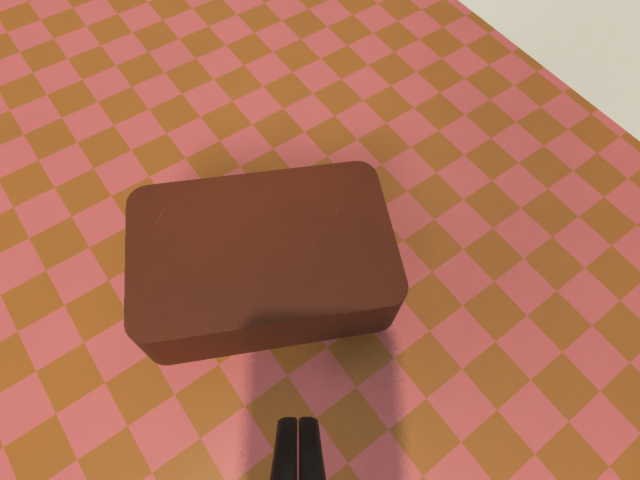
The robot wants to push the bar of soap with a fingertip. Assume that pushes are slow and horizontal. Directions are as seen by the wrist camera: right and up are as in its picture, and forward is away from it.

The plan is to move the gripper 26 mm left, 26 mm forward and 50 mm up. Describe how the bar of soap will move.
It slides, and turns clockwise by about 35° (seen from above).

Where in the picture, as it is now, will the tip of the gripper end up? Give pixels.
(214, 227)

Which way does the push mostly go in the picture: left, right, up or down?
up

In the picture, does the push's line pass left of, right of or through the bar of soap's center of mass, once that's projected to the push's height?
Left of it
